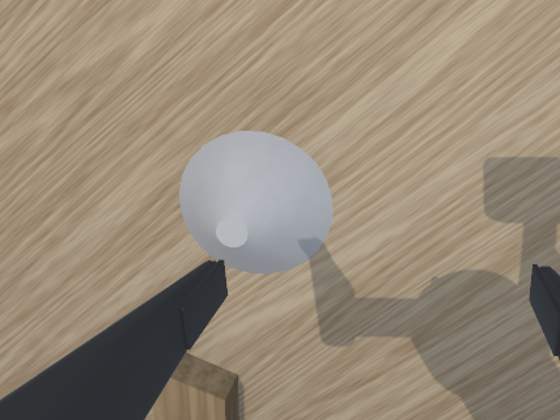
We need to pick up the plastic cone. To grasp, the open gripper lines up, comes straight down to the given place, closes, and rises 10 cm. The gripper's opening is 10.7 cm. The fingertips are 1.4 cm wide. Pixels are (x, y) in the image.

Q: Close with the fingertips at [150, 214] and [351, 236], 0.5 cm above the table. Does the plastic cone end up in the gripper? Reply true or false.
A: false
